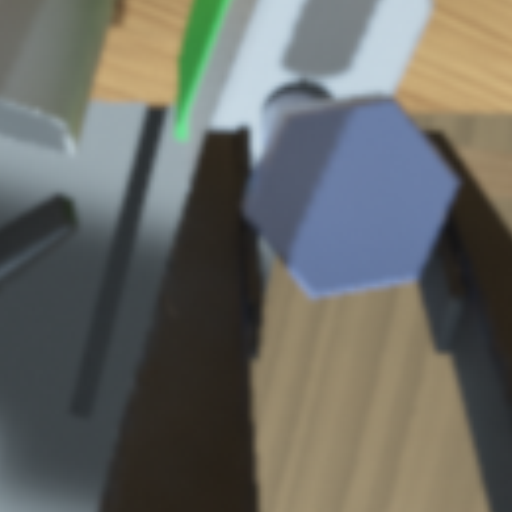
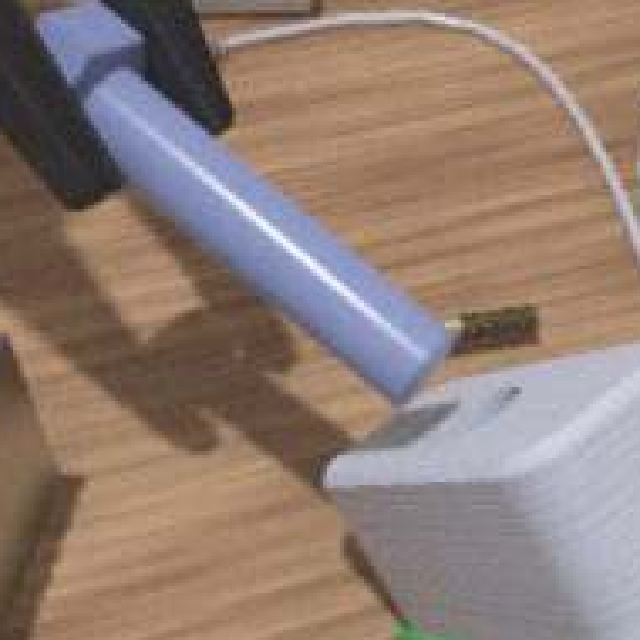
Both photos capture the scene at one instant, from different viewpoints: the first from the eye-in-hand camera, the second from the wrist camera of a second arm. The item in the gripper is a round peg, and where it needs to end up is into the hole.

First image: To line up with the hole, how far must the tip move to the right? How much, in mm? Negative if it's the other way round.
+1
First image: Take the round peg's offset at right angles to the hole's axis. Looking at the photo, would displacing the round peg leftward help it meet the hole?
No
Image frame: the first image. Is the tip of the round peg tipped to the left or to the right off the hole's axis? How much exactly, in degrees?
left, 4.0°
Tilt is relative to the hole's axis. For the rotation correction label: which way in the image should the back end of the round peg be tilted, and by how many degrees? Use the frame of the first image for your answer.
Left, 4.0°
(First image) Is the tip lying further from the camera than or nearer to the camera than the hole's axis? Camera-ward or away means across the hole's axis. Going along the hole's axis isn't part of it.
nearer
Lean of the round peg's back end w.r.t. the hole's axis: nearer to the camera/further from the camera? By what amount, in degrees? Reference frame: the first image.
nearer, 27.3°
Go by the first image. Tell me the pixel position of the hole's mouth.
(300, 113)
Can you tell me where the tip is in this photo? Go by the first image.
(295, 129)
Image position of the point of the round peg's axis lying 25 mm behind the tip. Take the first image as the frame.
(307, 144)
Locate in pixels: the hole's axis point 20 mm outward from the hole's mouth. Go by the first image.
(310, 171)
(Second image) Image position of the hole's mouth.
(473, 415)
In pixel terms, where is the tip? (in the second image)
(425, 371)
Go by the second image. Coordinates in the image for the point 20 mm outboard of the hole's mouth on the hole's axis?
(407, 299)
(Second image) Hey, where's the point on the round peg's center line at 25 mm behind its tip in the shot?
(299, 268)
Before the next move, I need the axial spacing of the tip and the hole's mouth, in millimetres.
9 mm
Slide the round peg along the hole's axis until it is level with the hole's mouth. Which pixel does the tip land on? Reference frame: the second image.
(456, 424)
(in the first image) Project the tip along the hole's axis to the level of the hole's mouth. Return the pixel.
(291, 103)
